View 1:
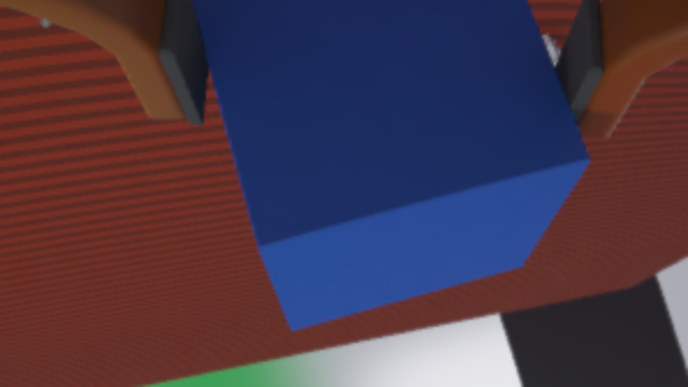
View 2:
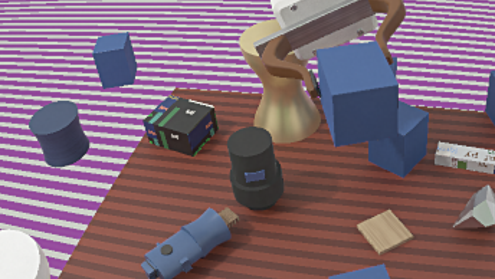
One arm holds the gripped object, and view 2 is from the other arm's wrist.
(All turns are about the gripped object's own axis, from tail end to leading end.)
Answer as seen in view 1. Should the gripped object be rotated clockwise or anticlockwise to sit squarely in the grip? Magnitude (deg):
Clockwise, 19°

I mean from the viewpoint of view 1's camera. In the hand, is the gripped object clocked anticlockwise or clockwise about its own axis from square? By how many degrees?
Anticlockwise, 19°

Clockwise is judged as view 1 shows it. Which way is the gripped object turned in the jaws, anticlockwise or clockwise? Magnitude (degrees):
Anticlockwise, 19°
